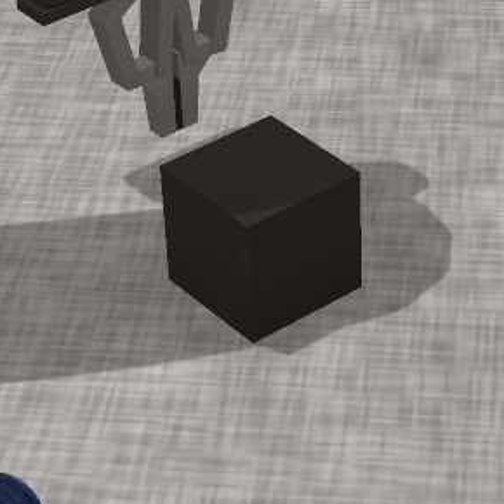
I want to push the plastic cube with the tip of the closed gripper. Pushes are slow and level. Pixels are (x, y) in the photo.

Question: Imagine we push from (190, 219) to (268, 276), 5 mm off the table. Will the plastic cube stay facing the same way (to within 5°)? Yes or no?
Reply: Yes
